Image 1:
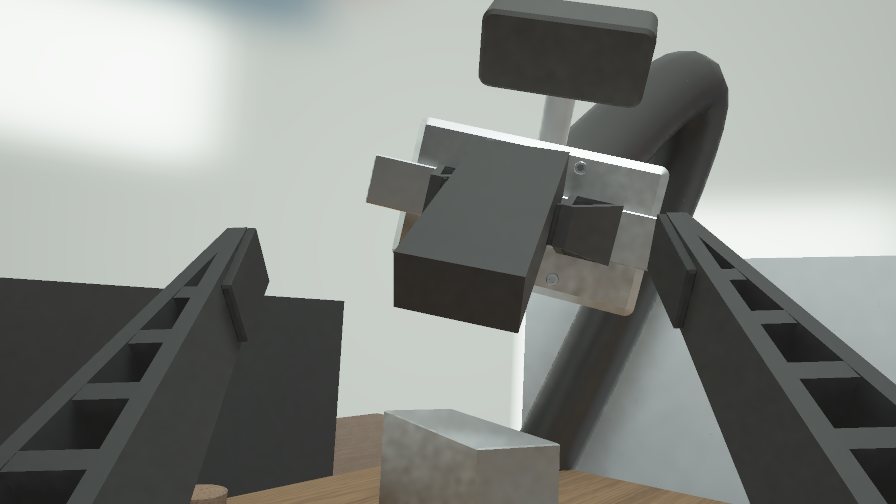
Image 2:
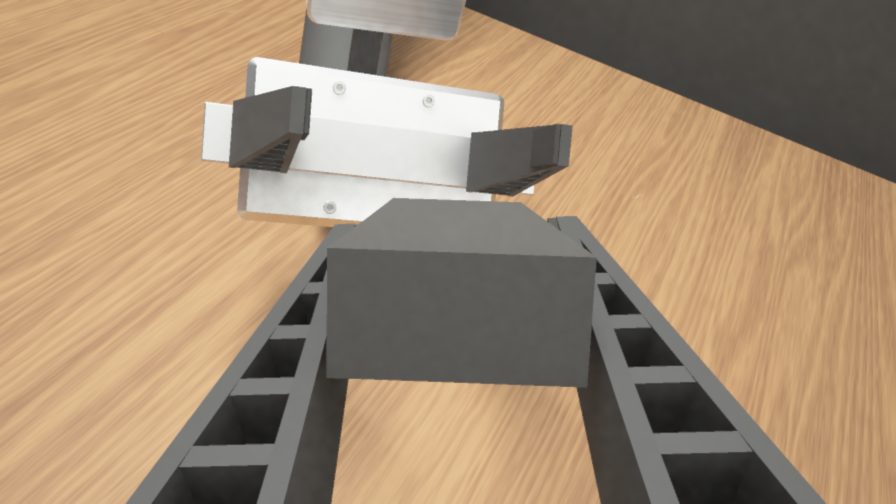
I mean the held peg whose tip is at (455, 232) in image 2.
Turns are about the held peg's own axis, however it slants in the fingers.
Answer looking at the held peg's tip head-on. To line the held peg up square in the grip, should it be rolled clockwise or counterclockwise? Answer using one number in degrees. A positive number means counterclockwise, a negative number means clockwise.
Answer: -4

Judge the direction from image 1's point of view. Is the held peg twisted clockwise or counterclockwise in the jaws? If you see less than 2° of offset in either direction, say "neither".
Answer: Counterclockwise

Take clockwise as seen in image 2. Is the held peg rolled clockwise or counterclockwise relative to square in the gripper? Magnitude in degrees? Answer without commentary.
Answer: 4° clockwise
